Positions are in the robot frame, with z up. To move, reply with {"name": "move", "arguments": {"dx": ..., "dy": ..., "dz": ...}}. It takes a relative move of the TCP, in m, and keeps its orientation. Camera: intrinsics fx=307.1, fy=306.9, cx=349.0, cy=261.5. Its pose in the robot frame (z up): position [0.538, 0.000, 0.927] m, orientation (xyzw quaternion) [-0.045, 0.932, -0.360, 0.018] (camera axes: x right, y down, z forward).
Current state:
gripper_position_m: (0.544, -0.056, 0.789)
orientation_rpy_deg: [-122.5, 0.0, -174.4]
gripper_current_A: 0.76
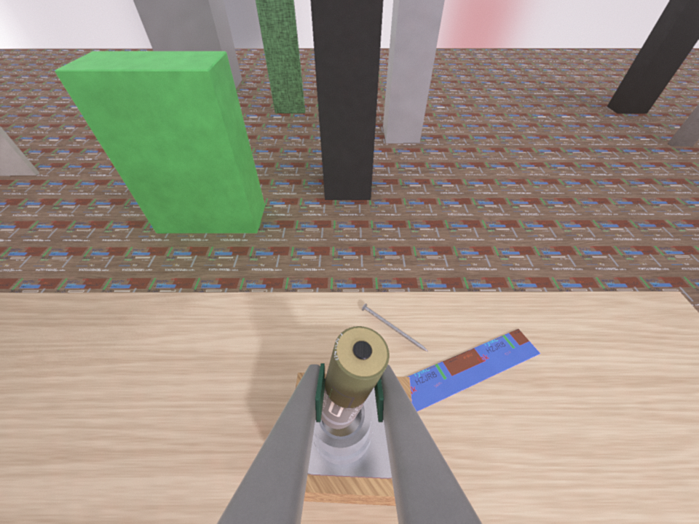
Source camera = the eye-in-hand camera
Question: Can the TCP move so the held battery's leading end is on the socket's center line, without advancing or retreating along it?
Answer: {"name": "move", "arguments": {"dx": -0.002, "dy": -0.001, "dz": 0.000}}
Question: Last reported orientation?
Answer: [-122.5, 0.0, -174.4]
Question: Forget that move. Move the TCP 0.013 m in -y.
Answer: {"name": "move", "arguments": {"dx": 0.000, "dy": -0.013, "dz": 0.000}}
